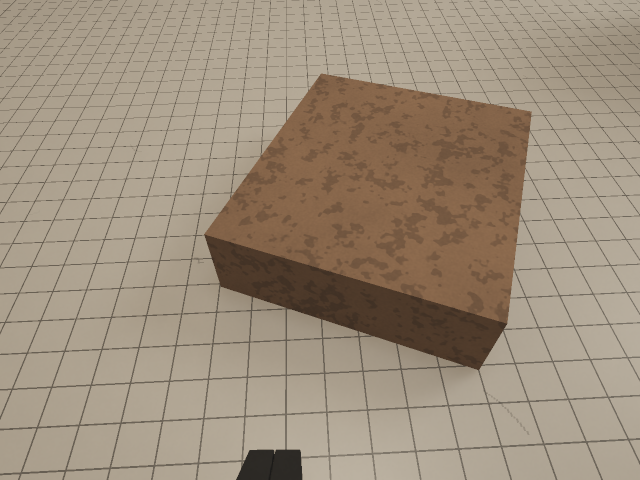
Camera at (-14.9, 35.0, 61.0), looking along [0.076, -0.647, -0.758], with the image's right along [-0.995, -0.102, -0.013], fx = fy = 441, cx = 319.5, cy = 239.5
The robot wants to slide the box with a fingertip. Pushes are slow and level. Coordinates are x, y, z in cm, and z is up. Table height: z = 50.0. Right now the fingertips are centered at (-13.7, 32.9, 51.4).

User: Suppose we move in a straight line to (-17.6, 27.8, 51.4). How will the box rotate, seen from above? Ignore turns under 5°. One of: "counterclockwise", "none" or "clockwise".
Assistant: counterclockwise

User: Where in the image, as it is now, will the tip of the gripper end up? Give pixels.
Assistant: (454, 280)

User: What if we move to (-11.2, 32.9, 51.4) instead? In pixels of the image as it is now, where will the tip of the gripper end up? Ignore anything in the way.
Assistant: (155, 458)

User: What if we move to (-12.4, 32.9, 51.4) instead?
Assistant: (212, 464)
